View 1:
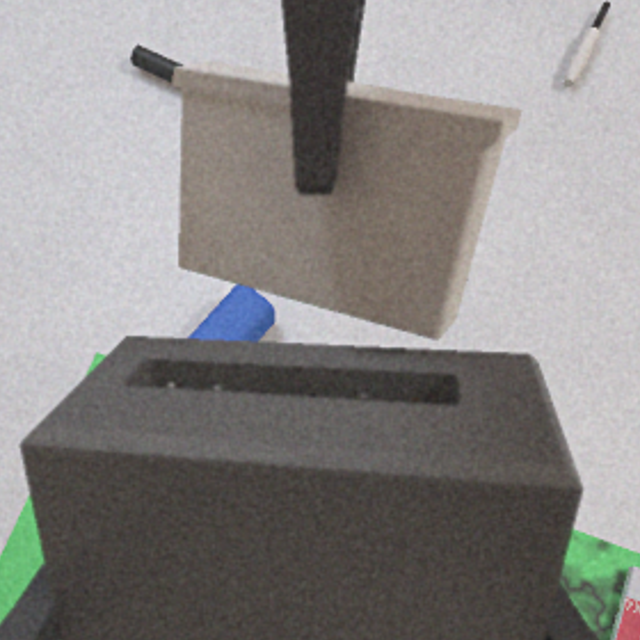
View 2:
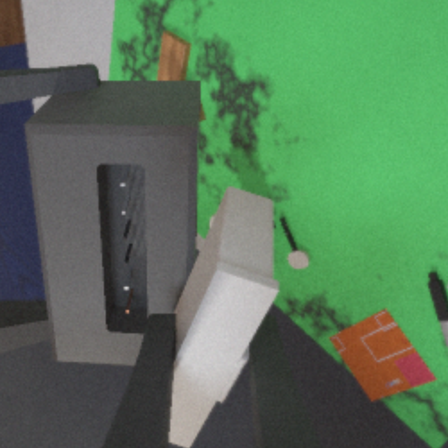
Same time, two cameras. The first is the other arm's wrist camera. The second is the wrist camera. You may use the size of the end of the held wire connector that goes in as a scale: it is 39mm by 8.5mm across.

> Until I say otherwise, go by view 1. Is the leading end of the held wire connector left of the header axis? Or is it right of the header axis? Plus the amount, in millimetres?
Right, 2.6 mm
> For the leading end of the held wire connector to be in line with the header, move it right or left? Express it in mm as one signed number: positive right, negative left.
-2.6
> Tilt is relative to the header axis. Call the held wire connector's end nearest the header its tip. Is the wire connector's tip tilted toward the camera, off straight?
No.
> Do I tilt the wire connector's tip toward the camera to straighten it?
Yes.
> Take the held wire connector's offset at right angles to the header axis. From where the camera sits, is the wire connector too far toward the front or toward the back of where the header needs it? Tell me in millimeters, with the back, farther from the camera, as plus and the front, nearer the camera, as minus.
+18.1 mm
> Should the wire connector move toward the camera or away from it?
toward
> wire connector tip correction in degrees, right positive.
6
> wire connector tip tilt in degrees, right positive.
-6
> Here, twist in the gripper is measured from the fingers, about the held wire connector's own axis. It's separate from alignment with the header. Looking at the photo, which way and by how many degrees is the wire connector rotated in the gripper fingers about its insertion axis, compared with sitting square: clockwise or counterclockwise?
clockwise, 19°
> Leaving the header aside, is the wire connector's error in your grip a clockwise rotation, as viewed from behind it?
Yes
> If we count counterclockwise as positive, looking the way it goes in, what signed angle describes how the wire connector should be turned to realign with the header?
17°
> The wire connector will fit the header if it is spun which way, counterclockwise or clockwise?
counterclockwise
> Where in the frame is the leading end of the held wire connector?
(310, 292)
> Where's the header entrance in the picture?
(288, 380)
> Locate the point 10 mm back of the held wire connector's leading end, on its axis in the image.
(321, 218)
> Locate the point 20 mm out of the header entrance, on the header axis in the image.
(290, 204)
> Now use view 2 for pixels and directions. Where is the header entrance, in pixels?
(124, 255)
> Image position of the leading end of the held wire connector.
(214, 273)
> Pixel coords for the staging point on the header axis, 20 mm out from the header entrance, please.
(108, 313)
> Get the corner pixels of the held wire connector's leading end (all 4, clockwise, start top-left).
(228, 184), (274, 199), (202, 345), (165, 333)
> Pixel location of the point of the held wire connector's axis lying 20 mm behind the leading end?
(204, 348)
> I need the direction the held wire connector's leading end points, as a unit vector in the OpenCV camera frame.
[0.18, -0.57, 0.80]
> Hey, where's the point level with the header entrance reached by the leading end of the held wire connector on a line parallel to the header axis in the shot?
(214, 259)
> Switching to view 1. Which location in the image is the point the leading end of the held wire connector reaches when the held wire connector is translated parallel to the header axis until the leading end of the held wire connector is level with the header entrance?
(309, 330)
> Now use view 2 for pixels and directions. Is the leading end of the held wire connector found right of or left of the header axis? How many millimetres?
Right, 18.2 mm
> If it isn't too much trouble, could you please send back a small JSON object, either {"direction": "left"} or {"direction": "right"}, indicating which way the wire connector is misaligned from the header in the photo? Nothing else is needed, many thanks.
{"direction": "right"}
